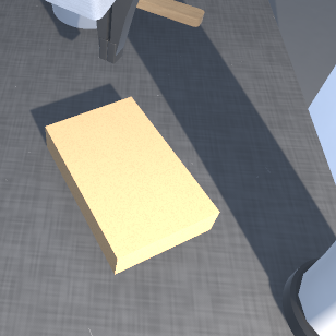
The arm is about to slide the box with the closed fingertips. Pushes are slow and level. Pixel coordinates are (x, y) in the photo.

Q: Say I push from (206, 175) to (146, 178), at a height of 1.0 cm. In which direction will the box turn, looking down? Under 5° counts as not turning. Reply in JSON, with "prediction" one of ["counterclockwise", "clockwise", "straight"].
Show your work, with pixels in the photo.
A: In the photo, it goes mostly left.
The center of mass is at (123, 175).
The push's line passes through the center of mass.
Pushing left, through the center of mass, slides it with almost no turn.
Answer: {"prediction": "straight"}
